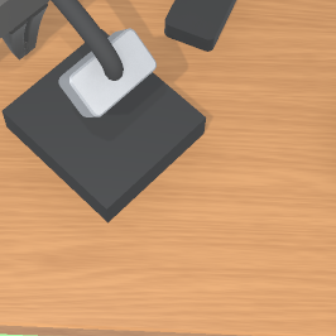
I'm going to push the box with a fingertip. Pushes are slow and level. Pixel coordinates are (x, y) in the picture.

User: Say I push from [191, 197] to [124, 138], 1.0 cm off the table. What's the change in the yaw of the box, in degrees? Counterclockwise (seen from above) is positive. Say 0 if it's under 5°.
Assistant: 0
